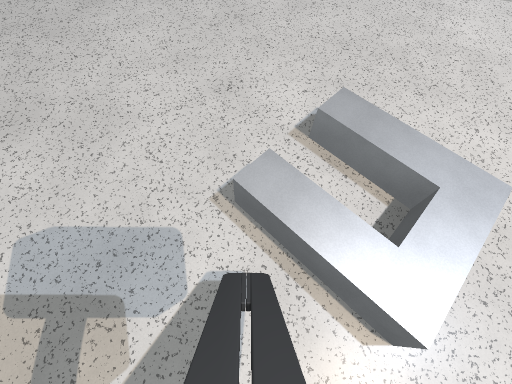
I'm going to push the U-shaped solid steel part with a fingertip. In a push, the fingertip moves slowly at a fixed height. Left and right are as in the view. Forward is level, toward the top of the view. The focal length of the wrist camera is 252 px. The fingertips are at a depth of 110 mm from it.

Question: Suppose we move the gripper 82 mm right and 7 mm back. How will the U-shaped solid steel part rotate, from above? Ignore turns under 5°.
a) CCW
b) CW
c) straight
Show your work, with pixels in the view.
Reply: The push goes from [246, 276] to [435, 293].
In the view, it goes mostly right.
The center of mass is at [374, 202]. Projected to the push's height, it's at [382, 195].
The push's line passes below the center of mass.
Pushing right, below the center of mass, turns it counterclockwise.
Answer: a

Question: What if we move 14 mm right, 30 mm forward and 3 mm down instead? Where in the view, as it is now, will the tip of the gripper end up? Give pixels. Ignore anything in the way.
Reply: [275, 216]

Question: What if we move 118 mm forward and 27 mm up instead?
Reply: [250, 51]
